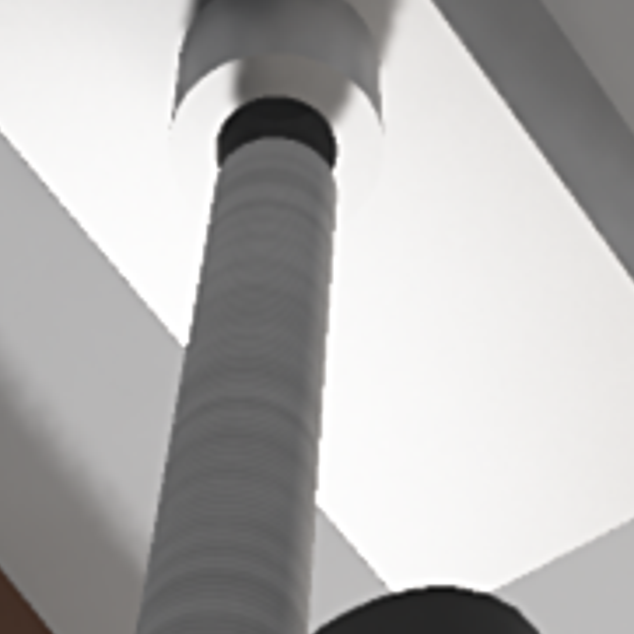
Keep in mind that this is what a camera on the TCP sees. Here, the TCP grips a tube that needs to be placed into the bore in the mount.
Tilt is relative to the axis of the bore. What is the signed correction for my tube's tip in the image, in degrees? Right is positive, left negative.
-2°
